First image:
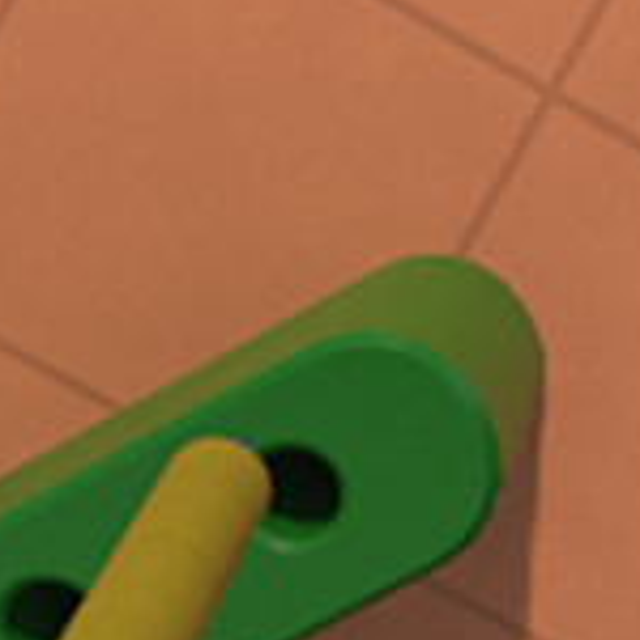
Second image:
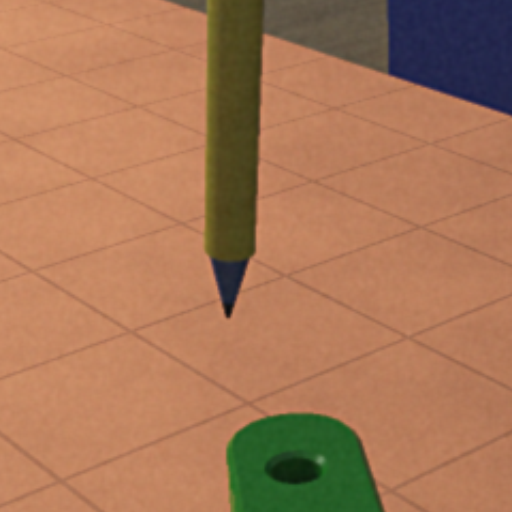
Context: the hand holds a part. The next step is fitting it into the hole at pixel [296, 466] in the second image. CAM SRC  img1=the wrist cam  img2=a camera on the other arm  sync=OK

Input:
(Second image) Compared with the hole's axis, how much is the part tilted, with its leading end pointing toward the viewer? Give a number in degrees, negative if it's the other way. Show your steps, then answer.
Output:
Leading end at (228, 317)
30 mm back along its center line: (232, 135)
If it were straight, that would be at (214, 134)
The difference has a component of 1.3 px toward the viewer
At about 2.25 px/mm, that's 1.3 / 2.25 = 0.6 mm
Its tail end leans asin(0.6 / 30) = 1° that way, so its leading end points away from the viewer
Answer: -1
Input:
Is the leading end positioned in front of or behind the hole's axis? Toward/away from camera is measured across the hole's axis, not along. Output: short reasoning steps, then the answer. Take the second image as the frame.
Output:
The second image: leading end at (228, 317), hole at (296, 466)
The first image: leading end at (243, 441), hole at (291, 497)
Let g be the gap along the axis, d the offset away from the second image's camera, and s the offset to the right in the second image
s ≈ -9.6 mm
In the second image it looks 24.6 mm out along the axis: 0.85 g + 0.53 d + 0.01 s = 24.6
In the first image it looks -1.4 mm out along the axis: 0.3 g - 0.84 d + 0.46 s = -1.4
Solving: g = 25.6 mm, d = 5.6 mm
Answer: behind
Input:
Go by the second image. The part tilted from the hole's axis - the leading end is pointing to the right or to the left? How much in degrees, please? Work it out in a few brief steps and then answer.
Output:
Leading end at (228, 317)
30 mm back along its center line: (232, 135)
If it were straight, that would be at (214, 134)
The difference has a component of 18.5 px to the right
At about 6.74 px/mm, that's 18.5 / 6.74 = 2.7 mm
Its tail end leans asin(2.7 / 30) = 5° that way, so its leading end points to the left
Answer: 5 deg left
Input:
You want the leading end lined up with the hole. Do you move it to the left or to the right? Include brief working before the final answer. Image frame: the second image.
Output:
Leading end at (228, 317), hole at (296, 466)
Gap along the axis ≈ 25.6 mm
Pushed straight in, it lands at (238, 453)
Its miss has a component of 56.6 px to the left
Scale that way ≈ 5.9 px/mm
Offset = 56.6 / 5.9 = 9.6 mm
Answer: right
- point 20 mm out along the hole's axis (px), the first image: (249, 554)
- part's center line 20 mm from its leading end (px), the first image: (197, 524)
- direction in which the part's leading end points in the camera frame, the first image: [-0.01, -0.34, 0.94]
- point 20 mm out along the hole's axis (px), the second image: (290, 361)
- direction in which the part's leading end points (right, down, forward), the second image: [-0.08, 0.81, 0.58]
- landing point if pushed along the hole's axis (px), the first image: (298, 378)
